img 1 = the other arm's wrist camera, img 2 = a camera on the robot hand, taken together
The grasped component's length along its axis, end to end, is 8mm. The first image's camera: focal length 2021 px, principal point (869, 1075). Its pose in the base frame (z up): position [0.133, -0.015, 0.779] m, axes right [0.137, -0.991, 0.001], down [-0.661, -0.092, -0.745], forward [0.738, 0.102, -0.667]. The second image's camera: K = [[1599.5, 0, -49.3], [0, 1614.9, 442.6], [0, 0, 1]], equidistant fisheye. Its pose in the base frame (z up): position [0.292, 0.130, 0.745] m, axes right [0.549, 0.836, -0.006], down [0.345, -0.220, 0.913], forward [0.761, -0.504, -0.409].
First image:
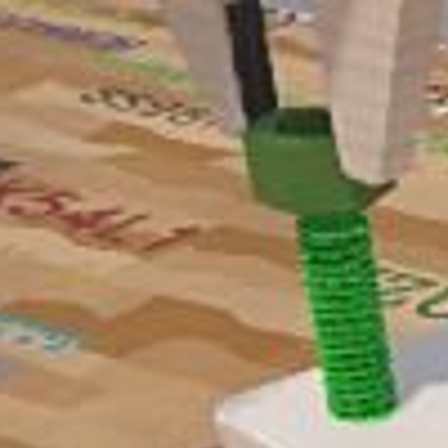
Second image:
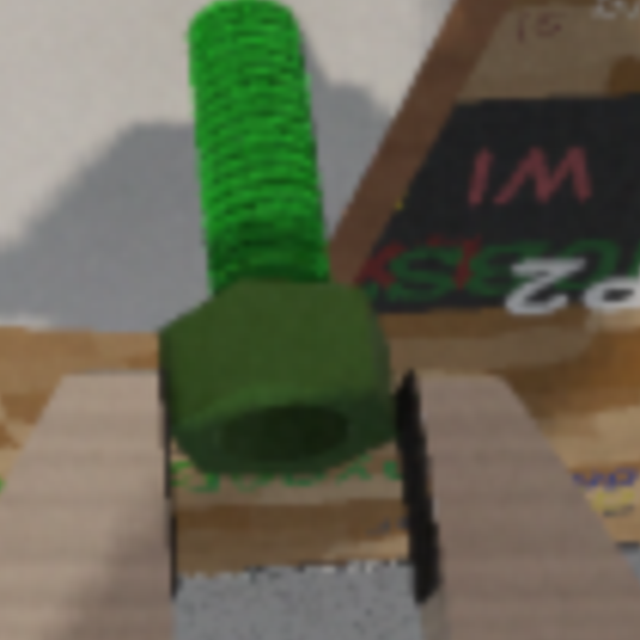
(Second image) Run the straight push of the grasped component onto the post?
Yes. It's lined up and straight, so slide it straight on.
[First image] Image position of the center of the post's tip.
(331, 220)
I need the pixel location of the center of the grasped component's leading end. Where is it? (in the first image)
(326, 193)
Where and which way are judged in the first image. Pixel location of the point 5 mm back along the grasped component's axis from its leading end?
(319, 153)
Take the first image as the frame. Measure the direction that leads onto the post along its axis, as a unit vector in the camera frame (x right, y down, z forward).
[0.00, 0.74, 0.67]
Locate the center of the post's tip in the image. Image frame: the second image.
(271, 293)
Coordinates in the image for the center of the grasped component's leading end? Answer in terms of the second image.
(274, 332)
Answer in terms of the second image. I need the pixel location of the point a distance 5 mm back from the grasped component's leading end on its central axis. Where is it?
(280, 391)
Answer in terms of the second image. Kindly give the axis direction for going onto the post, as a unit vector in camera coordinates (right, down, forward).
[0.01, -0.91, 0.41]
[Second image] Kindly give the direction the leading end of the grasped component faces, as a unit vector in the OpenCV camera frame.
[0.00, -0.91, 0.41]
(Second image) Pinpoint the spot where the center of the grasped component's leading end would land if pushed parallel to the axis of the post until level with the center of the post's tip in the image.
(270, 293)
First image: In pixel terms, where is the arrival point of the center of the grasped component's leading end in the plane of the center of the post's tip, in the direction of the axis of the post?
(331, 220)
